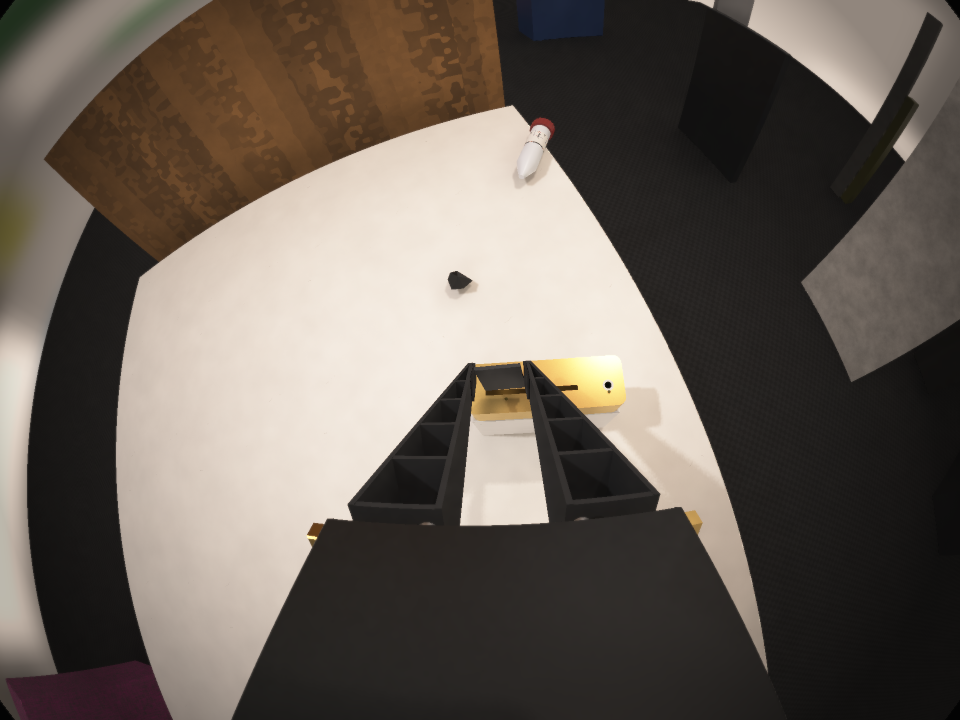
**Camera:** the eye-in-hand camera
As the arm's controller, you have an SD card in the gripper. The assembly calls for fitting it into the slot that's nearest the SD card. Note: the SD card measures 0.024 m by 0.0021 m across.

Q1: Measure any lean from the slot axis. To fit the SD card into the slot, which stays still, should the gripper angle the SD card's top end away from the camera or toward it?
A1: Angle the top end 4 degrees toward the camera.
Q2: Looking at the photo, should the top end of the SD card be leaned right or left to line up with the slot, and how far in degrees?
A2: Right, 4°
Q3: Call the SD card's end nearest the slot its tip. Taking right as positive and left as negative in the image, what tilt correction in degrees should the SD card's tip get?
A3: -4°
